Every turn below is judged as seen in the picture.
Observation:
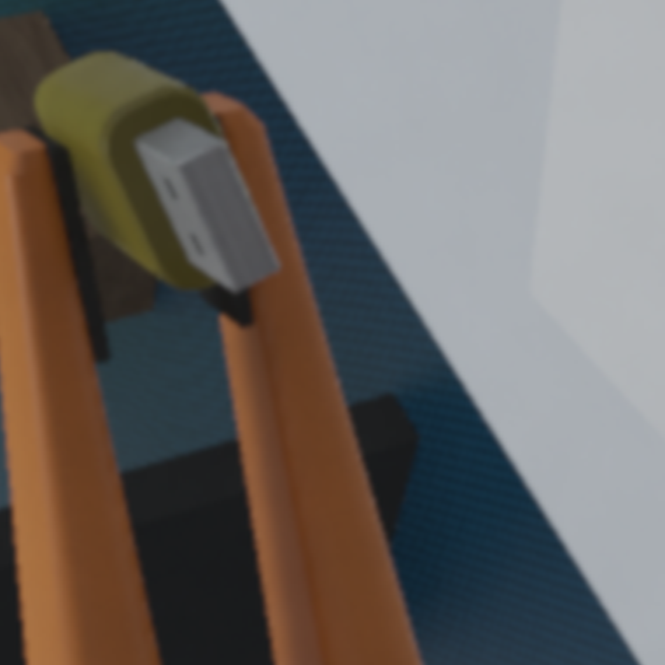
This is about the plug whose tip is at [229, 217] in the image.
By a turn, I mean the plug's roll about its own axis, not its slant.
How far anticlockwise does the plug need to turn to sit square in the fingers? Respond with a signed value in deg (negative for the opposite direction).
-15
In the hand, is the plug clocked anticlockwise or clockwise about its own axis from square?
anticlockwise
